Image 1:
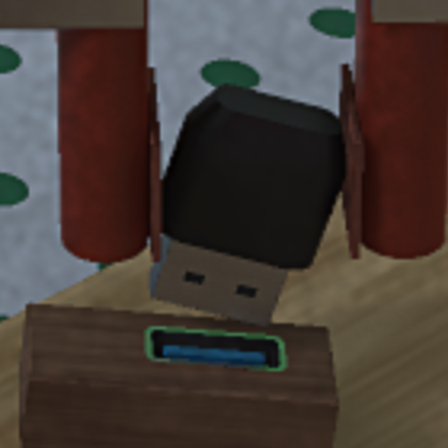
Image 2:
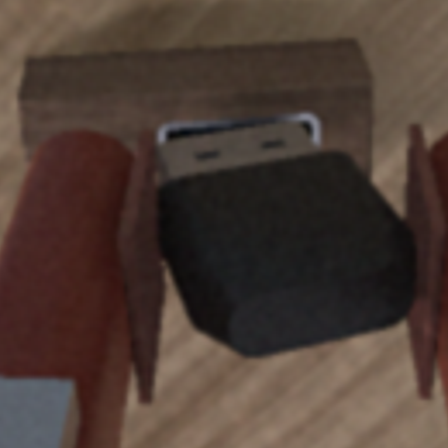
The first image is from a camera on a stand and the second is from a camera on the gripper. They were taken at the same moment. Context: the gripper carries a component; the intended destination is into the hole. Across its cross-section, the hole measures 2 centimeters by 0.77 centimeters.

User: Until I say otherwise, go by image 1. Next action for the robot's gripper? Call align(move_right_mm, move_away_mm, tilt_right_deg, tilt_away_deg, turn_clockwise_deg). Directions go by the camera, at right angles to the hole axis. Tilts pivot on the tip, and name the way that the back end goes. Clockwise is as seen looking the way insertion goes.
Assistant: align(2.1, -2.9, -11, -3, 0)
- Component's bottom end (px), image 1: x=207, y=301
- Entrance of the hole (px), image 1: x=215, y=348
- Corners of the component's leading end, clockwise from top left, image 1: x=147, y=274, x=265, y=304, x=268, y=329, x=149, y=299
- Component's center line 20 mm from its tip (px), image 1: x=247, y=195
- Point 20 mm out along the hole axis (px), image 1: x=230, y=240
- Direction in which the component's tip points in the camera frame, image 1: [-0.26, 0.88, 0.39]
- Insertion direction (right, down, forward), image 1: [-0.07, 0.90, 0.42]
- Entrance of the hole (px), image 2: x=239, y=149
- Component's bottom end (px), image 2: x=229, y=153
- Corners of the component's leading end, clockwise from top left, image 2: x=154, y=142, x=299, y=118, x=300, y=164, x=158, y=189
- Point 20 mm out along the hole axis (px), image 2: x=253, y=231
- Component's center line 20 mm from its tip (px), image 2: x=277, y=233
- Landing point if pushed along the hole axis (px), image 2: x=225, y=129
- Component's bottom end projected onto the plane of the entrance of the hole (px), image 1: x=203, y=336
